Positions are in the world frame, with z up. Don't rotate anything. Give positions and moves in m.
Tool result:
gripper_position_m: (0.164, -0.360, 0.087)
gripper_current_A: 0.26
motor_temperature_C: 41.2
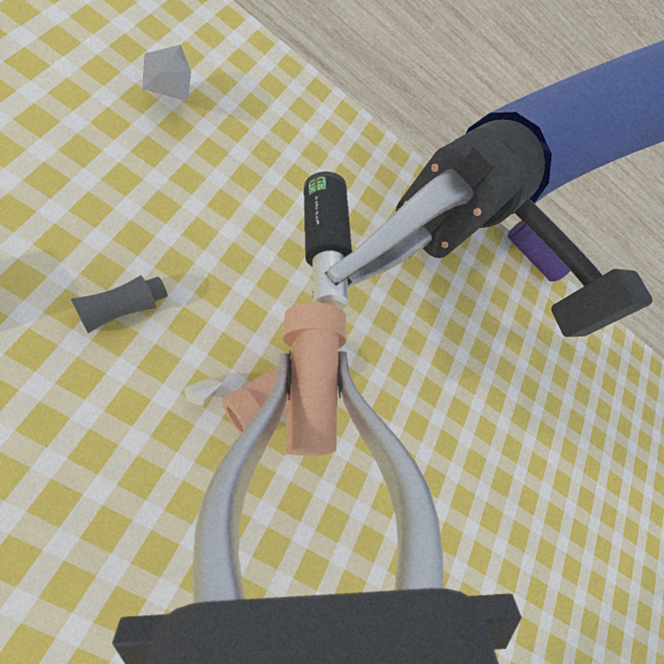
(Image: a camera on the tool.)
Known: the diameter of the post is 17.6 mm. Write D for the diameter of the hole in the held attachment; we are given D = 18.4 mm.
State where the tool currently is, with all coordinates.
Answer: (0.164, -0.360, 0.087)

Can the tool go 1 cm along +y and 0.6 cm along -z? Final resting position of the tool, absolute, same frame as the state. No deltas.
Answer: (0.164, -0.350, 0.081)
